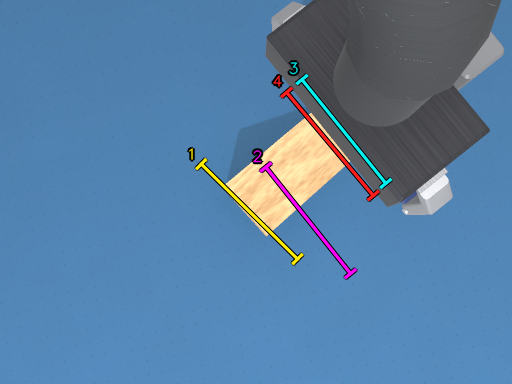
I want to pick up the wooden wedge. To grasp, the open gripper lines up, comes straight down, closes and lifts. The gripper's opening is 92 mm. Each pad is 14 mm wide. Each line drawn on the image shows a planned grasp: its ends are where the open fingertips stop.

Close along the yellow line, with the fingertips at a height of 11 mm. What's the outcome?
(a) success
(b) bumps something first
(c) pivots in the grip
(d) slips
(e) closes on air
a
